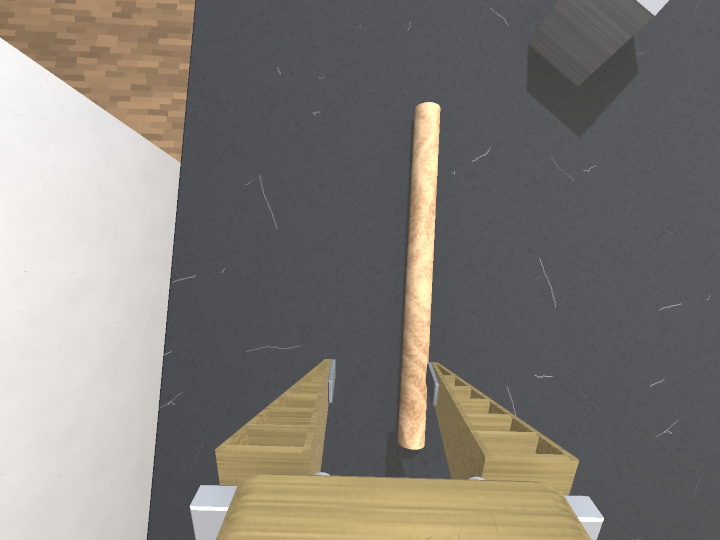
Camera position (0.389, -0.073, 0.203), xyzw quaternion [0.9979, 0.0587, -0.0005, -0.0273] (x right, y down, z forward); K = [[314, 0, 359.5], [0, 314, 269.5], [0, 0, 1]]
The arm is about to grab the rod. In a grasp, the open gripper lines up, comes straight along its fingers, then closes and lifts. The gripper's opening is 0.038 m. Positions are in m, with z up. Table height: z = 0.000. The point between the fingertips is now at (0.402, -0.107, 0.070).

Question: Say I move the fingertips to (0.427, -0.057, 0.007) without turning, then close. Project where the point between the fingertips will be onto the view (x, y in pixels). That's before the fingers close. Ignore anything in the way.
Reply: (422, 267)

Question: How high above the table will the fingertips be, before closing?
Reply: 0.007 m

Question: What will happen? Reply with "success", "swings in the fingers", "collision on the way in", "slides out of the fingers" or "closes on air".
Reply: success

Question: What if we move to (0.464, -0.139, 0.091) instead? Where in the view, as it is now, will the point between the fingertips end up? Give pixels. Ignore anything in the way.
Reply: (553, 502)

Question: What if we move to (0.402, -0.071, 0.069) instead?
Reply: (390, 285)

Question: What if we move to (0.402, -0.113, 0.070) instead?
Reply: (379, 386)
